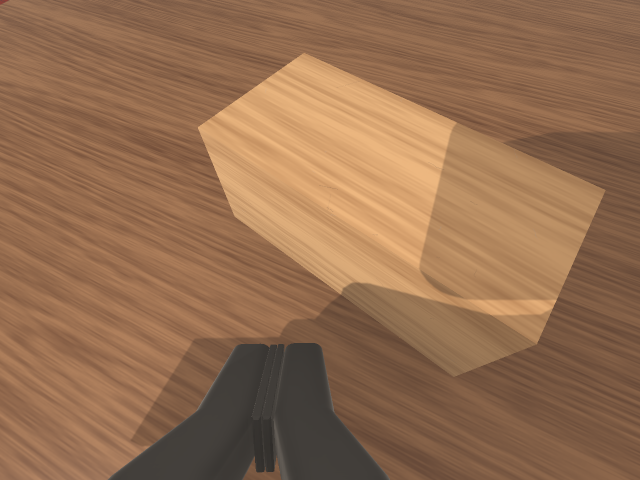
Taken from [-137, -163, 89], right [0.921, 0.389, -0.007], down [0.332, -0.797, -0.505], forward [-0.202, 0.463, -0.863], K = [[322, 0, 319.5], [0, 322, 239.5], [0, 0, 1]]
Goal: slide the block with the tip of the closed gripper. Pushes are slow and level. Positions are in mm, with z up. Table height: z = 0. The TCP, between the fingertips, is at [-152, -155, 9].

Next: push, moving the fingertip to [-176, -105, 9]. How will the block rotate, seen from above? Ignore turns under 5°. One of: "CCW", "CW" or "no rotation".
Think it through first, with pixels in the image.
The push goes from [278, 365] to [279, 181].
In the image, it goes mostly up.
The center of mass is at [374, 206]. Projected to the push's height, it's at [370, 224].
The push's line passes left of the center of mass.
Pushing up, left of the center of mass, turns it clockwise.
Answer: CW

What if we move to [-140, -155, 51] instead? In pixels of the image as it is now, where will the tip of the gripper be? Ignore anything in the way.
[322, 344]

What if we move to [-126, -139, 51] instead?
[477, 272]
